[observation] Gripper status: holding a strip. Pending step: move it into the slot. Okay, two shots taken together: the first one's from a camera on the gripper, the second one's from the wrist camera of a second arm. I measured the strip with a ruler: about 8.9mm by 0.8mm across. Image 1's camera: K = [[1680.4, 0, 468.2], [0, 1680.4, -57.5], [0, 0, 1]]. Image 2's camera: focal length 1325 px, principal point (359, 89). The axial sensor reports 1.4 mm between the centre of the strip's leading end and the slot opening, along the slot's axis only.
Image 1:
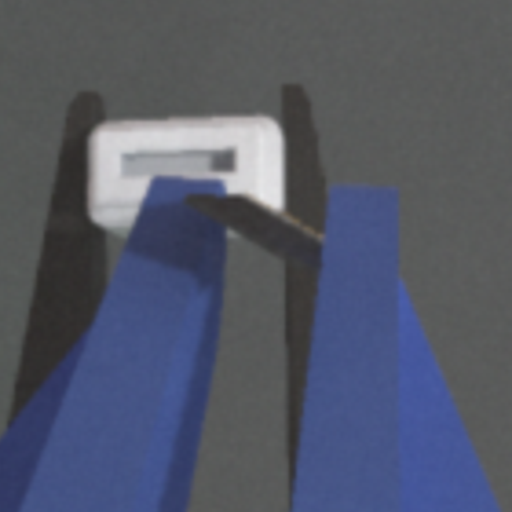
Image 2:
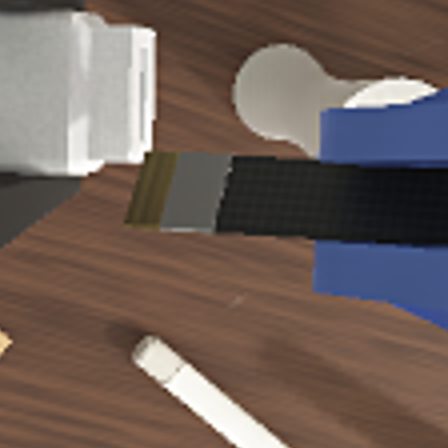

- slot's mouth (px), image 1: (176, 162)
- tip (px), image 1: (289, 221)
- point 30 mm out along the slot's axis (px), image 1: (127, 110)
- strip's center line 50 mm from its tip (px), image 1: (253, 235)
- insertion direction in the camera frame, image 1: [-0.05, 0.25, 0.97]
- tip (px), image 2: (136, 188)
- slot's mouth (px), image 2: (144, 94)
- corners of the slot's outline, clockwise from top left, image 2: (142, 48), (148, 48), (146, 140), (140, 140)
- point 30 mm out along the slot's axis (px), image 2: (414, 100)
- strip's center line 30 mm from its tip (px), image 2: (411, 203)
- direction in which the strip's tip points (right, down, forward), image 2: [-0.96, -0.03, 0.28]
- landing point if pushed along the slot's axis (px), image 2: (123, 188)
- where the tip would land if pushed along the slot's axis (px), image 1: (289, 223)

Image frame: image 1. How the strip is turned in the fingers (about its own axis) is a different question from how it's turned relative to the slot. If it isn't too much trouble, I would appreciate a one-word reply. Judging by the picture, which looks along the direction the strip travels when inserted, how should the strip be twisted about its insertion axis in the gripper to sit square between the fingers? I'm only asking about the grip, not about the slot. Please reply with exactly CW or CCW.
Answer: CCW

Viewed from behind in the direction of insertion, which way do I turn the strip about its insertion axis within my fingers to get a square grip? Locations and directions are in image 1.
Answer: Anticlockwise

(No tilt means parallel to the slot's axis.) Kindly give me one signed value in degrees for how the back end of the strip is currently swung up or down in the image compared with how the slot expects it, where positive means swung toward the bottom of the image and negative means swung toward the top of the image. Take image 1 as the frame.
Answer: +6°

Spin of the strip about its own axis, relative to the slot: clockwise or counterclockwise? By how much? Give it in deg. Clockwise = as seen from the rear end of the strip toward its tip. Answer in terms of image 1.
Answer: clockwise, 32°

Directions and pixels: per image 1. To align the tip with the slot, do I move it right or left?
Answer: left

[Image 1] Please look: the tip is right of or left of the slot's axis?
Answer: right

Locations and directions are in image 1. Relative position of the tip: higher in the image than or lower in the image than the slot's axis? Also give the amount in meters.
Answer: lower, 0.005 m

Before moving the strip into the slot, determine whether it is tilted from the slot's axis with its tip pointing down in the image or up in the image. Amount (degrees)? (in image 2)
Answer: up, 1°
